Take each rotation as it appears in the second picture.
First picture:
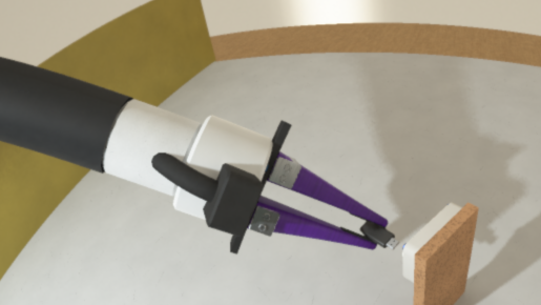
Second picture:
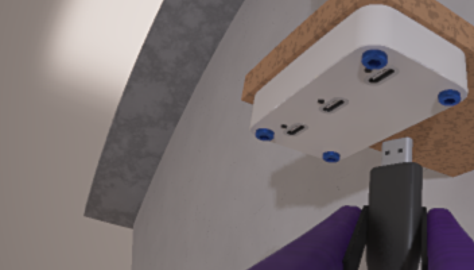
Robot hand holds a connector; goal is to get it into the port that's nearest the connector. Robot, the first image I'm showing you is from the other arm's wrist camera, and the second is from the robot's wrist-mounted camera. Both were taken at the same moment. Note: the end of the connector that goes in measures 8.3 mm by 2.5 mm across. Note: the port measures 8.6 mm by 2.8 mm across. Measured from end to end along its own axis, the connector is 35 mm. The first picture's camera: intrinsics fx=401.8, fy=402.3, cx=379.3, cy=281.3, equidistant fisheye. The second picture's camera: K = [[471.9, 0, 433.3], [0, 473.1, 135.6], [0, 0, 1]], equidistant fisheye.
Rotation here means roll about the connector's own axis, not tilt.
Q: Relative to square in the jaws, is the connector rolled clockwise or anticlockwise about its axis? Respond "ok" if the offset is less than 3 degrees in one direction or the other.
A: anticlockwise
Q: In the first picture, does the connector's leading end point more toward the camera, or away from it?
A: toward
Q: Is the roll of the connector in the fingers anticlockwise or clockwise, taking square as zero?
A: anticlockwise
